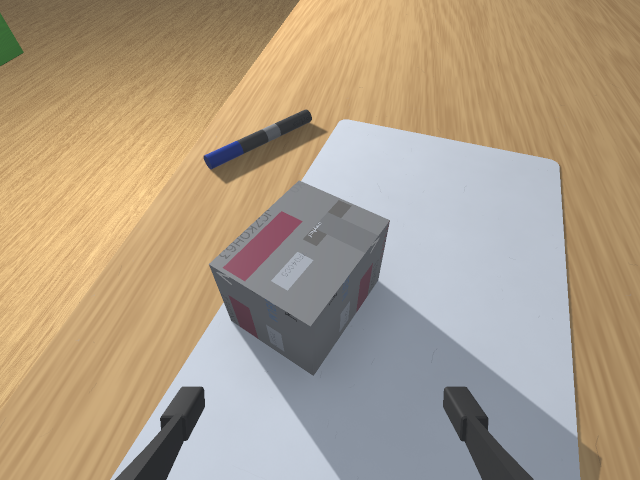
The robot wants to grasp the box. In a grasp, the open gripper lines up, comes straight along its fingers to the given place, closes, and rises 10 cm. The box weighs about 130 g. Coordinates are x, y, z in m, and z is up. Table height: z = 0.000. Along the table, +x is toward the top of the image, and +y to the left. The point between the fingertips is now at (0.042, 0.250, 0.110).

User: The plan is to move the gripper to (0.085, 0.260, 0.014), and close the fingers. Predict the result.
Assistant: The fingers miss it, and close on air.
